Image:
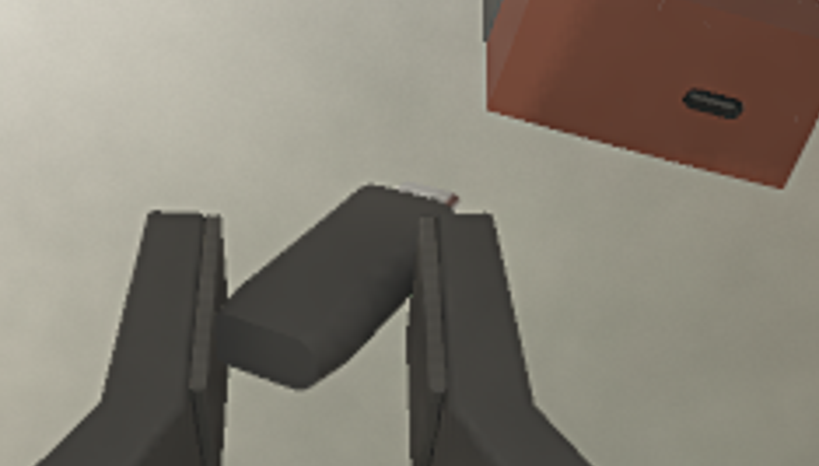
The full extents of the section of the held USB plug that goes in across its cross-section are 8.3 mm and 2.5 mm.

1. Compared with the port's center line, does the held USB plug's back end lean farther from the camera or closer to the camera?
Closer
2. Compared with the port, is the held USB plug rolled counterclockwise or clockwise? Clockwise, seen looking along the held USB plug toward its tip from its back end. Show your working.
Across its tip, its midline runs from [401, 187] to [460, 201]
Matched to the port, that would run from [402, 179] to [458, 209]
So it's rolled about 16° counterclockwise
Answer: Counterclockwise
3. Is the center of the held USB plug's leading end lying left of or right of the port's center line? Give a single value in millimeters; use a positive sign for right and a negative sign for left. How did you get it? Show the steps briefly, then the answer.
Tip at [430, 194], port at [713, 104]
Gap along the axis ≈ 17.3 mm
Pushed straight in, it lands at [437, 128]
Its miss has a component of 278.8 px left
Scale that way ≈ 7.24 px/mm
Offset = 278.8 / 7.24 = 38.5 mm
Answer: -38.5
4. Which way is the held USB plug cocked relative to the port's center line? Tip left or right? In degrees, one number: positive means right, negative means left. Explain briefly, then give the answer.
Tip at [430, 194]
30 mm back along its center line: [314, 304]
If it were straight, that would be at [414, 344]
The difference has a component of 94.0 px left
At about 9.42 px/mm, that's 94.0 / 9.42 = 10.0 mm
Its back end leans asin(10.0 / 30) = 19° that way, so its tip points right
Answer: 19
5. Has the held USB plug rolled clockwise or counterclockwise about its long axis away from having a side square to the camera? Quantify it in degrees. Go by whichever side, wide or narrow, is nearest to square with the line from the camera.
Counterclockwise, 36°
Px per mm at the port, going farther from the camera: 6.3
